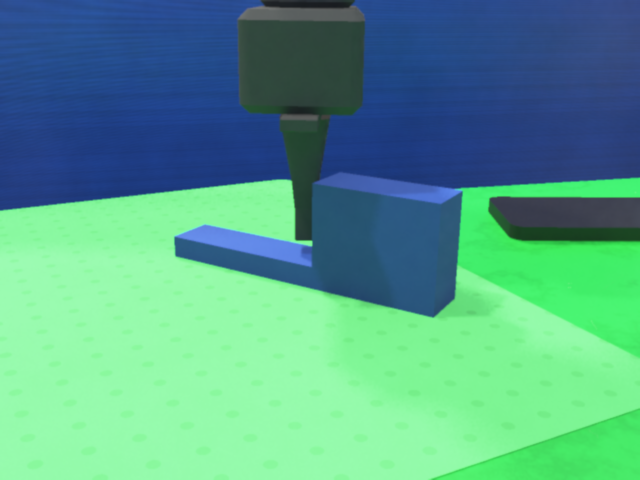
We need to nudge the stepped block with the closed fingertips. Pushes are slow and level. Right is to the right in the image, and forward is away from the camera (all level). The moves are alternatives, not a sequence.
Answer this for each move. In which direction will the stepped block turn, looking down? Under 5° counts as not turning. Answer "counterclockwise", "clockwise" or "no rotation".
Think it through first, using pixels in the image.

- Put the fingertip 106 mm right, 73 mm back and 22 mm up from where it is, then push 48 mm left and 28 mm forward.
Center of mass: (352, 244)
Path: (542, 243) to (426, 223)
Looking along the push, its line passes 1 mm left of the center of mass.
That leaves almost no lever to turn it.
Answer: no rotation

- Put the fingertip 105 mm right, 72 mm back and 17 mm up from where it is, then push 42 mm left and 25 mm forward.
Center of mass: (352, 244)
Path: (538, 253) to (437, 235)
The line of the push goes through the center of mass.
That leaves almost no lever to turn it.
Answer: no rotation

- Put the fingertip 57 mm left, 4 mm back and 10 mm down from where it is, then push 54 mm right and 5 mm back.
Center of mass: (352, 244)
Path: (201, 254) to (300, 259)
Looking along the push, its line passes 12 mm left of the center of mass.
Pushing on the left turns it clockwise.
Answer: clockwise

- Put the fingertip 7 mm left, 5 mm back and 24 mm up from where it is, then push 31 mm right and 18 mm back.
Center of mass: (352, 244)
Path: (293, 195) to (353, 205)
The line of the push goes through the center of mass.
That leaves almost no lever to turn it.
Answer: no rotation

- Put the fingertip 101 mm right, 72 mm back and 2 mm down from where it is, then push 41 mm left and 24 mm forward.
Center of mass: (352, 244)
Path: (525, 291) to (428, 271)
Looking along the push, its line passes 2 mm left of the center of mass.
That leaves almost no lever to turn it.
Answer: no rotation

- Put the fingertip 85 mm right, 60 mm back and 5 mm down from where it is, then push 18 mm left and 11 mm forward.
Center of mass: (352, 244)
Path: (482, 288) to (440, 279)
The line of the push goes through the center of mass.
That leaves almost no lever to turn it.
Answer: no rotation
